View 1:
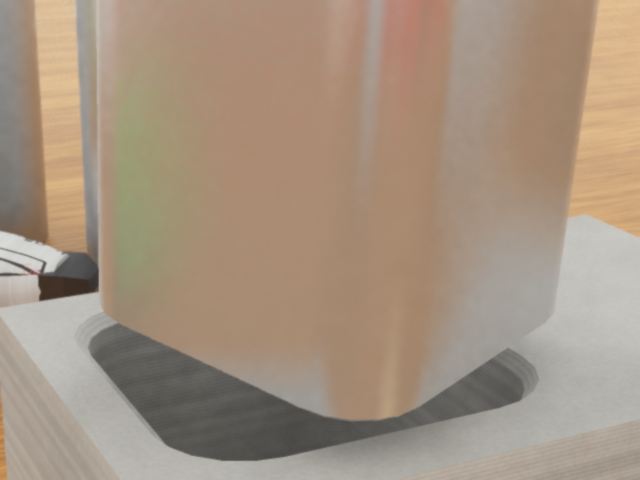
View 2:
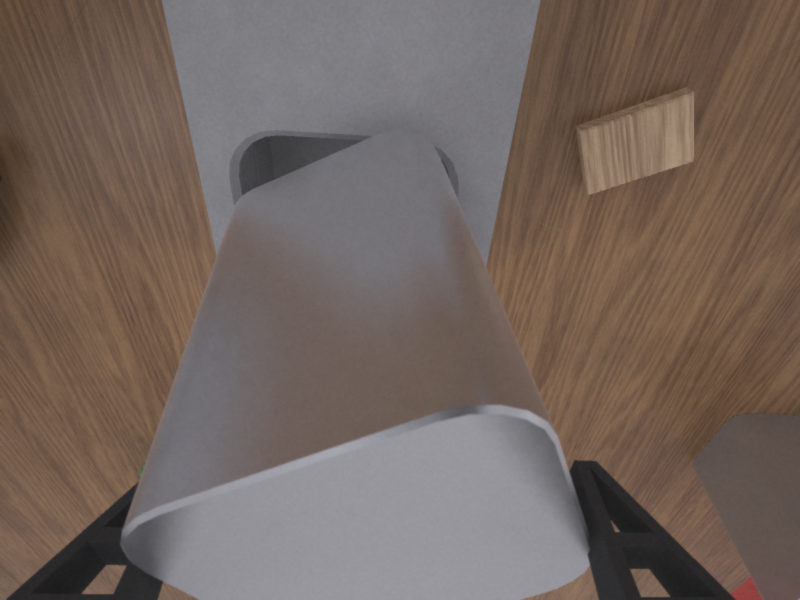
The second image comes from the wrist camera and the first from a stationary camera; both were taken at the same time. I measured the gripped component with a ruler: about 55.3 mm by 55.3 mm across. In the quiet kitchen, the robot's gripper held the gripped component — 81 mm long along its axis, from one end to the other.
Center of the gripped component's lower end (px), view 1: (330, 302)
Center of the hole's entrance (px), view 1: (299, 351)
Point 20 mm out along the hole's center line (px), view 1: (299, 229)
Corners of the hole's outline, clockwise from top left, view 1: (68, 318), (370, 268), (557, 387), (197, 468)
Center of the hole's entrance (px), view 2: (346, 239)
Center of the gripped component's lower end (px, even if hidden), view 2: (363, 251)
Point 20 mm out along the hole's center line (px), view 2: (339, 280)
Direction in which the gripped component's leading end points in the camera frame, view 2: [-0.11, -0.63, 0.77]
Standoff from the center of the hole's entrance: 10 mm
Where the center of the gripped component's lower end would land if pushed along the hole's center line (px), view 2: (365, 232)
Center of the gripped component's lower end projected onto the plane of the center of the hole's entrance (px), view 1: (329, 361)
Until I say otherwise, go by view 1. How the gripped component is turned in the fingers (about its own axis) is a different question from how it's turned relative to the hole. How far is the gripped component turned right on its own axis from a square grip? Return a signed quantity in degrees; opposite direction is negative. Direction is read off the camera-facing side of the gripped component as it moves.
23.8
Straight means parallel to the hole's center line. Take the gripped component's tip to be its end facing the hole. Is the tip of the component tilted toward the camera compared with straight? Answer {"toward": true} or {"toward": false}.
{"toward": false}
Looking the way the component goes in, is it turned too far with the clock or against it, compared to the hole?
Against it
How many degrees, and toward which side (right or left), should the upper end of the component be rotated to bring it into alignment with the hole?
2.8° to the left
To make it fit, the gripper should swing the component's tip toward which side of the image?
Right
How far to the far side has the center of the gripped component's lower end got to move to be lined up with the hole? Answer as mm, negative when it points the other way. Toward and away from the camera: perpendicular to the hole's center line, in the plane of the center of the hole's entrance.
4
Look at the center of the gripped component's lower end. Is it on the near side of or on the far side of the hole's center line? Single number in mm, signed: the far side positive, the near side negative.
-4
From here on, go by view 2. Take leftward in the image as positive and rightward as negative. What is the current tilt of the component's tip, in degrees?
5.8°
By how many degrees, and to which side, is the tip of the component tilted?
5.8° to the left
